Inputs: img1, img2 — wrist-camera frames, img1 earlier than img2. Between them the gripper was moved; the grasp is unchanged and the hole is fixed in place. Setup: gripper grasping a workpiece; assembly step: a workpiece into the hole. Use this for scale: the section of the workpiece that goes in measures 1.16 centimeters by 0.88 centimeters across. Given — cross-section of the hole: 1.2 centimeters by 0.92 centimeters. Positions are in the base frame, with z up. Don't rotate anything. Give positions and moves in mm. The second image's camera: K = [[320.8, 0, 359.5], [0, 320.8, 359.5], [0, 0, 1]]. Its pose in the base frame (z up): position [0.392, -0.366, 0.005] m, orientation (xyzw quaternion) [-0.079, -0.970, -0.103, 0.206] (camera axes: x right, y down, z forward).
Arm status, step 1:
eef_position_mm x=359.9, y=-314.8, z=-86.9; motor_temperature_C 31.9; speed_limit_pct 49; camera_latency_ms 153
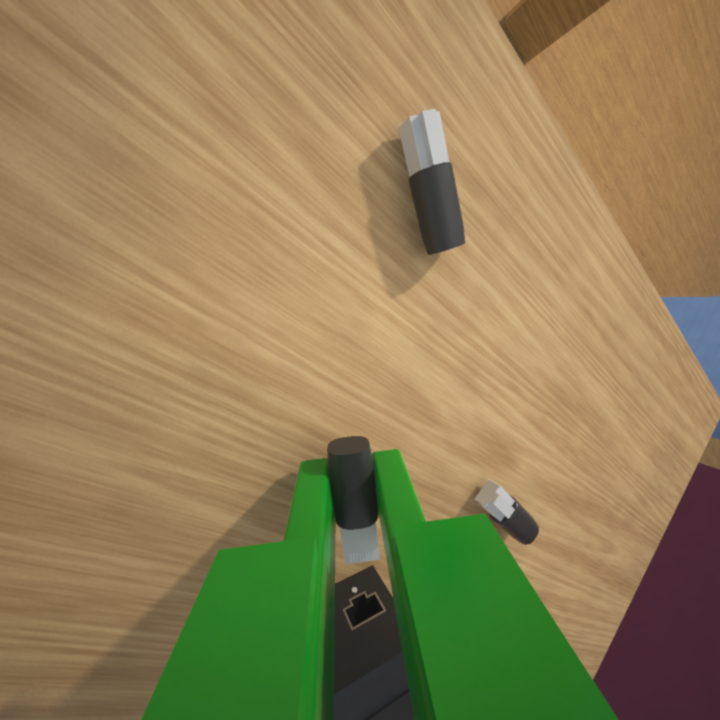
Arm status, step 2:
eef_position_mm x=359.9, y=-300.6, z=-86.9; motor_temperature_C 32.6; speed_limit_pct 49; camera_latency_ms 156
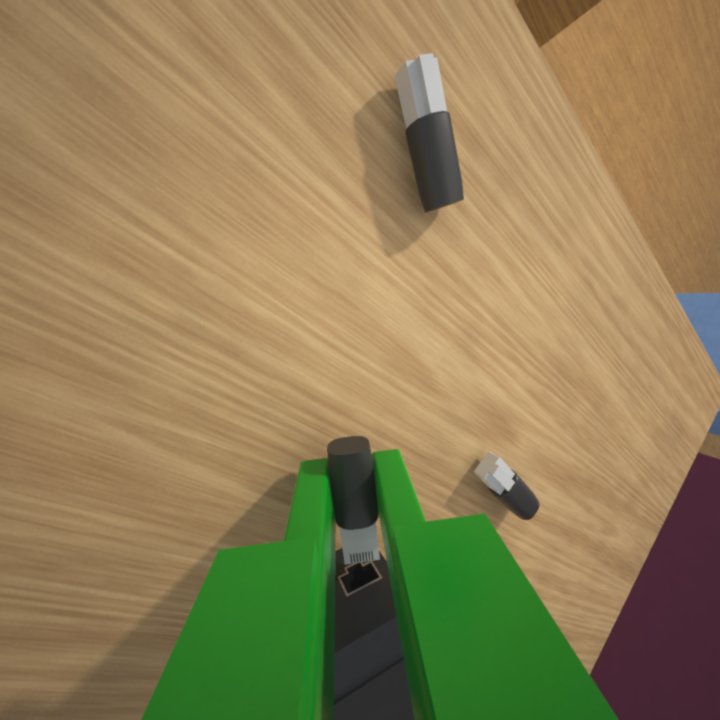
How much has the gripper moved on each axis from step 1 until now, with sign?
x=0.0, y=14.2, z=0.0
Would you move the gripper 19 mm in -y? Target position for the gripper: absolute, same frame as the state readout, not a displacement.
x=359.9, y=-319.6, z=-86.9
